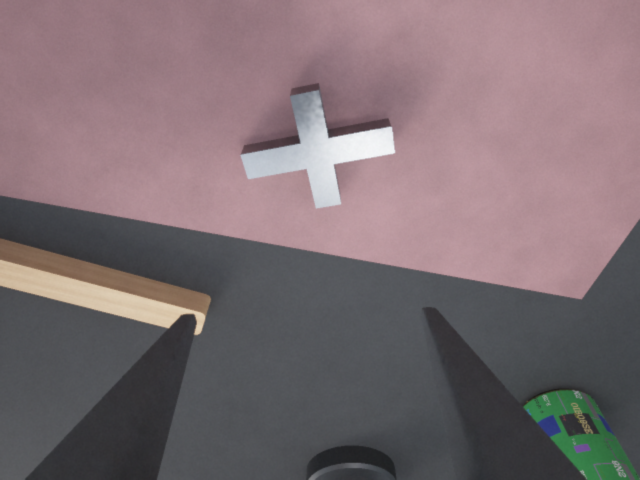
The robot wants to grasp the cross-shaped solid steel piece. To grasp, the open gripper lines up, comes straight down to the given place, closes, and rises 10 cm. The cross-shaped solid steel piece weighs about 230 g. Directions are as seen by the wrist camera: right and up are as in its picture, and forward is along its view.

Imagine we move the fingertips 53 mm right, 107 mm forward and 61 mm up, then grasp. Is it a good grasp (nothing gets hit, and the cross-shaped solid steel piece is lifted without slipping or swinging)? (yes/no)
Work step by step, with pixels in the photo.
Open fingertips: [330, 189] and [469, 184]
Their height above the table: 0 mm
Way in: a finger hits the cross-shaped solid steel piece at [324, 204].
Answer: no
